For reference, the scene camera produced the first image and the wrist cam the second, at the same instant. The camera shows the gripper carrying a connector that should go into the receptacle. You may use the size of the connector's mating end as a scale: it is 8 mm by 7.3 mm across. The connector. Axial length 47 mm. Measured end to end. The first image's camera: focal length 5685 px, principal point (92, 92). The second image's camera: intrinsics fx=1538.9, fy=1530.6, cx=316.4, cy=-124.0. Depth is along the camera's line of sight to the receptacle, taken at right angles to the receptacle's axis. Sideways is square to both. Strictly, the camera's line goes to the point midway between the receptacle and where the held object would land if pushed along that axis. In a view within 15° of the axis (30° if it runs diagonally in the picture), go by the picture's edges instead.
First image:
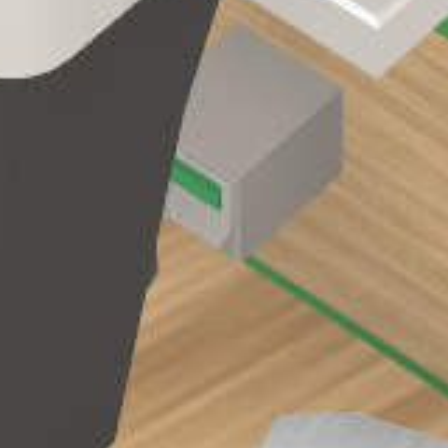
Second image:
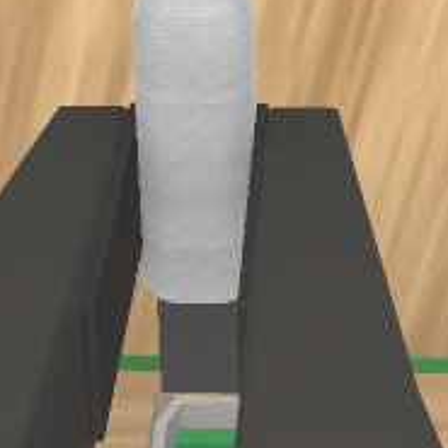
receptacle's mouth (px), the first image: (185, 191)
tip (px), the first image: (124, 243)
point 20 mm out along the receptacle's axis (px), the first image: (29, 327)
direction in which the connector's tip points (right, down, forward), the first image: [0.67, -0.57, 0.48]
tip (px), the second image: (205, 369)
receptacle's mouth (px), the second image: (207, 429)
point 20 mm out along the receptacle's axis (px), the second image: (202, 269)
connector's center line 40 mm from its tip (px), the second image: (193, 17)
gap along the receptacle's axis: 7.9 mm
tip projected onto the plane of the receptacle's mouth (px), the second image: (207, 430)
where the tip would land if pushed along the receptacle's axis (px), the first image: (185, 190)
